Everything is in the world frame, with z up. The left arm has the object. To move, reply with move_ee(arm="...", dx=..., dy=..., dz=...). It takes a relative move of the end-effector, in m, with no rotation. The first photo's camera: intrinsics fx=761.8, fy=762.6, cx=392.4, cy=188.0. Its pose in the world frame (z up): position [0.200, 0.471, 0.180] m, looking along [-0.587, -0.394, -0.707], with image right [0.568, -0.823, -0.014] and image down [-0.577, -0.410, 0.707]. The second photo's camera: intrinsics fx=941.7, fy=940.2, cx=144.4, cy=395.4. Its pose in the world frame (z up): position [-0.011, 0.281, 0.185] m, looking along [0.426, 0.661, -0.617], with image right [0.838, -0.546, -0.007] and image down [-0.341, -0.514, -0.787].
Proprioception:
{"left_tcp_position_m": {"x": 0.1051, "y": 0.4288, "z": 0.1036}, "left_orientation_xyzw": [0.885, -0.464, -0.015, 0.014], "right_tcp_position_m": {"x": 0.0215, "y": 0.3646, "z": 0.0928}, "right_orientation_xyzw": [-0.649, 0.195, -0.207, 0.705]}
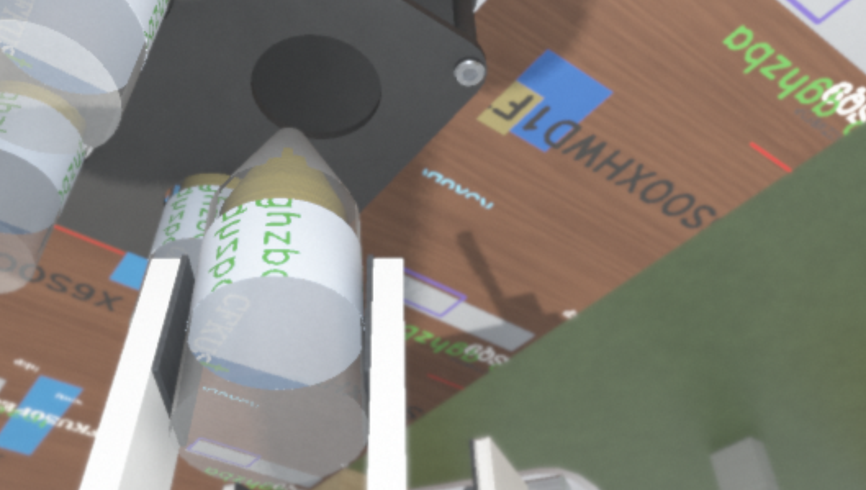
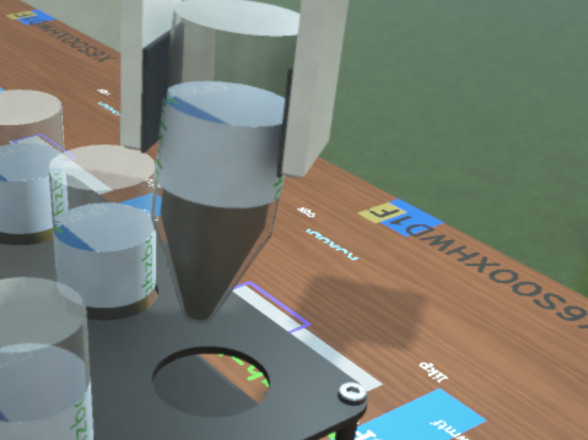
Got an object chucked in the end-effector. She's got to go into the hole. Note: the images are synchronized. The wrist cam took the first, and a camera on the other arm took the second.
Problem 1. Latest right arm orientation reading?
[-0.649, 0.195, -0.207, 0.705]
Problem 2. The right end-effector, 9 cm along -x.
move_ee(arm="right", dx=-0.0900, dy=0.0000, dz=0.0000)
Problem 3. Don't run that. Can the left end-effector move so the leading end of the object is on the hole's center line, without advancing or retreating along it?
move_ee(arm="left", dx=0.0021, dy=-0.0034, dz=0.0000)
